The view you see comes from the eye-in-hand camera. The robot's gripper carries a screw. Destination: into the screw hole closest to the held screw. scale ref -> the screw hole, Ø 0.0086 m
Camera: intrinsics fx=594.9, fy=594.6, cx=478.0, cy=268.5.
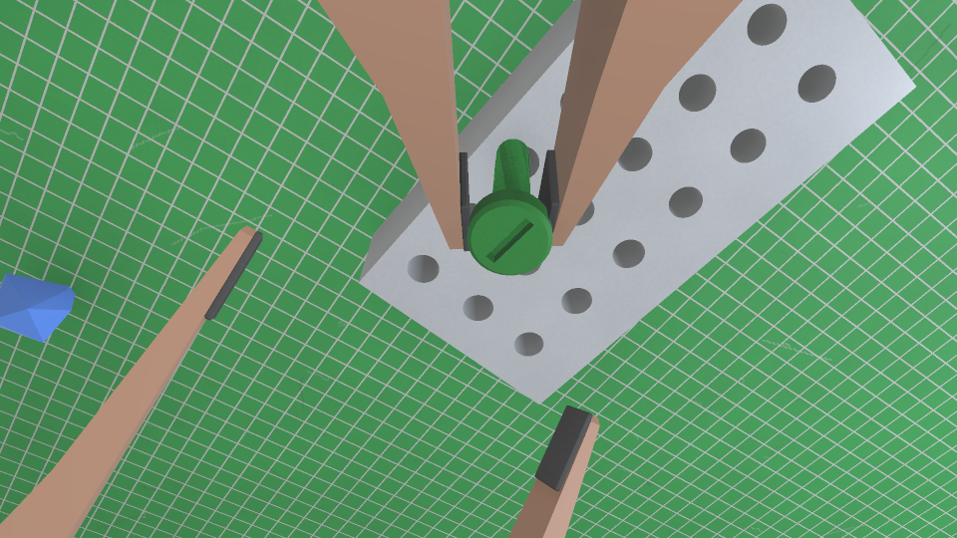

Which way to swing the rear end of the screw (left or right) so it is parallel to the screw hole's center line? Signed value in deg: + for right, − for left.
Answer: 5
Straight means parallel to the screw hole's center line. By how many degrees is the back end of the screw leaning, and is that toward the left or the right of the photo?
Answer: 5°, toward the left.
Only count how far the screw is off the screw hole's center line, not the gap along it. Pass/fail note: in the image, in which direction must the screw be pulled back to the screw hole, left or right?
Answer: Right
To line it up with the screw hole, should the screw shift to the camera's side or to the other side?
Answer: the other side
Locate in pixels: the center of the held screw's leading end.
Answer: [512, 154]
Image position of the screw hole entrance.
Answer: [521, 163]
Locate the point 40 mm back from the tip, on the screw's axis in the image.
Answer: [509, 231]
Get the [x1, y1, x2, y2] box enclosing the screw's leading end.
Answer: [496, 138, 528, 169]
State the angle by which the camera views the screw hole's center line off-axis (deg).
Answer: 20°
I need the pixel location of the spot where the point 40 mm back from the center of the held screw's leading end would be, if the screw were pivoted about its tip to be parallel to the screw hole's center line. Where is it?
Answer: [528, 225]
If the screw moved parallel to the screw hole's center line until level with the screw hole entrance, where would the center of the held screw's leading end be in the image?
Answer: [512, 152]
